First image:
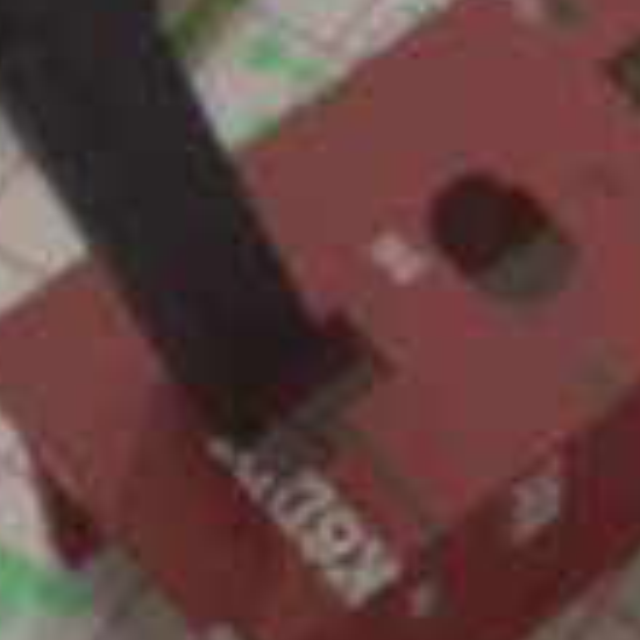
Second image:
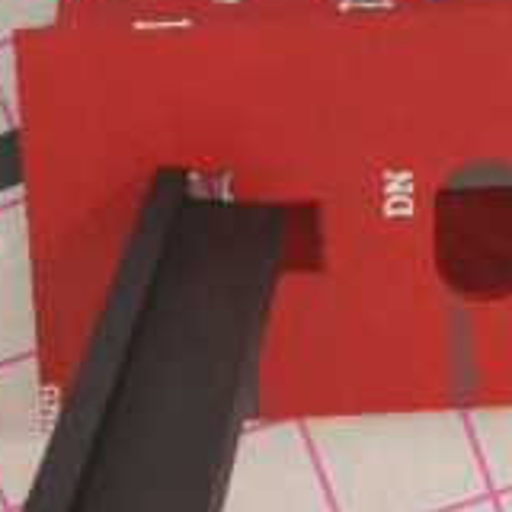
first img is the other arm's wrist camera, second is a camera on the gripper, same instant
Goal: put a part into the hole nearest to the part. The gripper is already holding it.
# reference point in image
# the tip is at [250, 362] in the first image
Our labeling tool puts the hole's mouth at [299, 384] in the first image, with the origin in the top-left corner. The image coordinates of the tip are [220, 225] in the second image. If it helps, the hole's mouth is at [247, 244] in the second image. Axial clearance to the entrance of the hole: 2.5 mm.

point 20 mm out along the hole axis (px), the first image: [287, 265]
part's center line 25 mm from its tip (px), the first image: [193, 262]
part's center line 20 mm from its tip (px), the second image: [185, 339]
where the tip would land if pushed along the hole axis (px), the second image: [218, 214]
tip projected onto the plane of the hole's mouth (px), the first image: [252, 376]

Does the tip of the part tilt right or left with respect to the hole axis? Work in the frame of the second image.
right

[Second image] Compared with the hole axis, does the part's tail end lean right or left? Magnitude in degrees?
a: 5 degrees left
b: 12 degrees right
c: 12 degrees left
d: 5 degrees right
c

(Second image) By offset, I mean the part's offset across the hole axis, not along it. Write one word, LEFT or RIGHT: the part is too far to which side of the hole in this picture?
LEFT

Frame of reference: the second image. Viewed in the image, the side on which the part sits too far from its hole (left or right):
Left

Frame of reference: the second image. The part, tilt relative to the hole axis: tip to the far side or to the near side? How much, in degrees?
2 degrees to the near side

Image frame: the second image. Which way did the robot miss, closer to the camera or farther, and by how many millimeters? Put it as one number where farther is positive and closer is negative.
-3 mm

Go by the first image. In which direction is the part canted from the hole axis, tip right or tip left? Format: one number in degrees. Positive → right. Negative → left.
8
